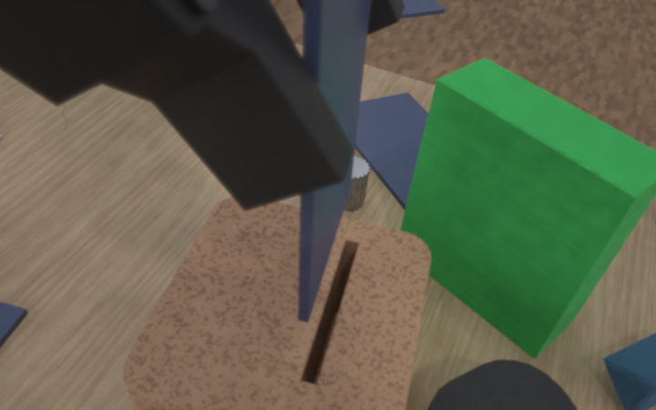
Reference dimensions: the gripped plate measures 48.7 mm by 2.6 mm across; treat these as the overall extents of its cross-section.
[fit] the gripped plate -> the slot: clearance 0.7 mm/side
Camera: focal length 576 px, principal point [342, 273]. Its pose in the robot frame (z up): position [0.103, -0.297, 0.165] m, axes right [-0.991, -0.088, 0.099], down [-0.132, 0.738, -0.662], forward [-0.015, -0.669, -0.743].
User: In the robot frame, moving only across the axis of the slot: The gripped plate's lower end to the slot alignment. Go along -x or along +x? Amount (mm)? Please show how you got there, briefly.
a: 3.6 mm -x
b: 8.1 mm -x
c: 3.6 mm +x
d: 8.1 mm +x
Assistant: Move right ≈ 3.5 mm, along [-1.00, -0.01, 0.00]
Move to the far side ≈ -11.4 mm, along [0.01, -1.00, 0.00]
x: 3.5 × -1.0 + -11.4 × 0.01 = -3.6 mm
Answer: a
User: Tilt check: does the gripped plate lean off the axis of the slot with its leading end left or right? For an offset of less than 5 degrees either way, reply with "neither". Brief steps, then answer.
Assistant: Leading end at [326, 249]
50 mm back along its center line: [338, 87]
If it were straight, that would be at [345, 80]
The difference has a component of 6.0 px left
At about 4.91 px/mm, that's 6.0 / 4.91 = 1.2 mm
Its top leans asin(1.2 / 50) = 1° that way, so its leading end points right
Answer: neither
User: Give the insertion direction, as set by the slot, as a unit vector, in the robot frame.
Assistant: [0.00, 0.00, -1.00]
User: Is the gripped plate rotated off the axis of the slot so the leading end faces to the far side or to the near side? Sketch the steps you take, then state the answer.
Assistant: Leading end at [326, 249]
50 mm back along its center line: [338, 87]
If it were straight, that would be at [345, 80]
The difference has a component of 7.3 px to the near side
At about 2.58 px/mm, that's 7.3 / 2.58 = 2.8 mm
Its top leans asin(2.8 / 50) = 3° that way, so its leading end points to the far side
Answer: Far side
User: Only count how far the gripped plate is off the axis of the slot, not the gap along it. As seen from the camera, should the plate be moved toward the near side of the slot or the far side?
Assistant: near
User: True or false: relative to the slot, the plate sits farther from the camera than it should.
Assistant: True
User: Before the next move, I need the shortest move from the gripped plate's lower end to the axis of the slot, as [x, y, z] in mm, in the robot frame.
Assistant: [-3.6, 11.4, 0.0]
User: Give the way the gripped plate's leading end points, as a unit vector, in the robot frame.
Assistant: [-0.02, -0.06, -1.00]
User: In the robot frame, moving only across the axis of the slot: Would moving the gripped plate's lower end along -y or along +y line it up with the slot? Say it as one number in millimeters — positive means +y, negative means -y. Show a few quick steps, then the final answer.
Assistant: Move right ≈ 3.5 mm, along [-1.00, -0.01, 0.00]
Move to the far side ≈ -11.4 mm, along [0.01, -1.00, 0.00]
y: 3.5 × -0.01 + -11.4 × -1.0 = 11.4 mm
Answer: 11.4
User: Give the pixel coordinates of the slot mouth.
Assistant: [333, 303]
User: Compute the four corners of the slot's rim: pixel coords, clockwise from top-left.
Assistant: [346, 238], [359, 241], [316, 383], [300, 379]
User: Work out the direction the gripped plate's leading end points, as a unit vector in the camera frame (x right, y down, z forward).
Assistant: [-0.07, 0.62, 0.78]
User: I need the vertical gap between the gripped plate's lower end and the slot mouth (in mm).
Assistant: 8.6 mm
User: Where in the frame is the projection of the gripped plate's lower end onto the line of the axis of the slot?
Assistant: [336, 282]
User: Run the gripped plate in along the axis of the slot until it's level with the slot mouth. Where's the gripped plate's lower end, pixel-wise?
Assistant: [324, 270]
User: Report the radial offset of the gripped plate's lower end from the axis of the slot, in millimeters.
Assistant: 11.9 mm
